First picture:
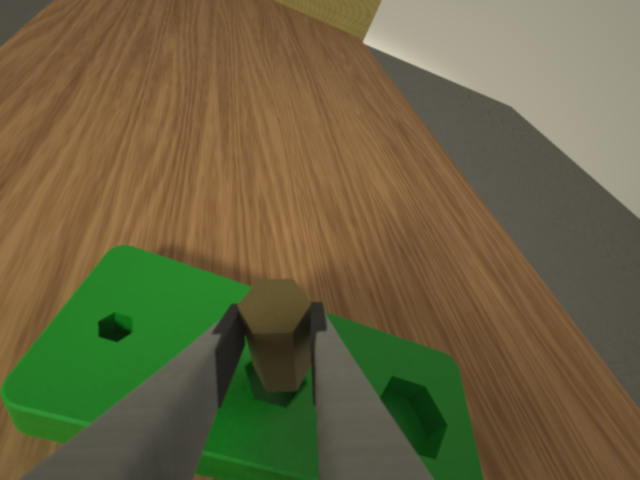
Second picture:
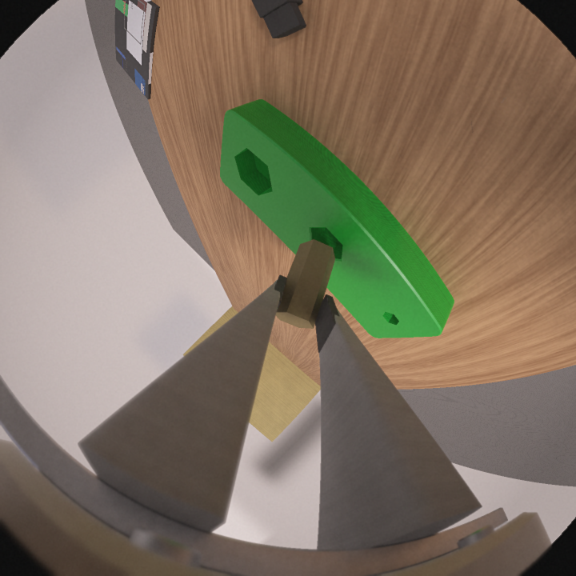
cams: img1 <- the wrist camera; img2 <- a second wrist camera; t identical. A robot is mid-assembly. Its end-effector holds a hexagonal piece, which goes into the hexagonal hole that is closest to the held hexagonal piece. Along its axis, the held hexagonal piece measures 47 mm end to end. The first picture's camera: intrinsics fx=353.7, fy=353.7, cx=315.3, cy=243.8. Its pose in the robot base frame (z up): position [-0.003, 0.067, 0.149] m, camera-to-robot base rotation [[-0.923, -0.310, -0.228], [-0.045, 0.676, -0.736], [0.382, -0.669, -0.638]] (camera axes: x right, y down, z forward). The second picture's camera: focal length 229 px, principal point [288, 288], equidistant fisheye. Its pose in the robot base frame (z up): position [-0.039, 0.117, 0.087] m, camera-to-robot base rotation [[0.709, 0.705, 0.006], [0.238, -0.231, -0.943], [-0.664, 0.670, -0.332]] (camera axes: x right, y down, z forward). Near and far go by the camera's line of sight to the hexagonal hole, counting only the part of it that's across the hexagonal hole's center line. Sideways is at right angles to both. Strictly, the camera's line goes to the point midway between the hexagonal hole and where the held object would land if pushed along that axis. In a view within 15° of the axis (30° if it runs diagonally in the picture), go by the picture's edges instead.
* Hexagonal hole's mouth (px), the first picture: [276, 374]
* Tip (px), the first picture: [282, 366]
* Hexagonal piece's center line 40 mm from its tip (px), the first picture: [275, 316]
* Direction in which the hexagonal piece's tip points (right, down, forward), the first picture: [-0.01, 0.69, 0.73]
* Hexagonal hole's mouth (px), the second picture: [325, 244]
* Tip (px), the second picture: [317, 251]
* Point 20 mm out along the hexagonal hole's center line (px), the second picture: [306, 263]
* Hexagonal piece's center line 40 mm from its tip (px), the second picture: [297, 308]
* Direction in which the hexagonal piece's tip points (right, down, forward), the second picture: [0.34, -0.87, 0.37]
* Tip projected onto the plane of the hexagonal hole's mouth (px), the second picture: [325, 244]
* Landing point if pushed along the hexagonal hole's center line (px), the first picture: [276, 374]
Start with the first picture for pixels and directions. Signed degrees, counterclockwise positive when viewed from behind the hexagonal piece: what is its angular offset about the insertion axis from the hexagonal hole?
+9
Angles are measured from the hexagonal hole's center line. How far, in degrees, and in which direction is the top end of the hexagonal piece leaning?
17° to the left
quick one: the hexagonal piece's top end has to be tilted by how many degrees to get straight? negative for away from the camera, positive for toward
-14°
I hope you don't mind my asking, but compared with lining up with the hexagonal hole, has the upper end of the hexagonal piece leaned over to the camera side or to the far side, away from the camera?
Camera side
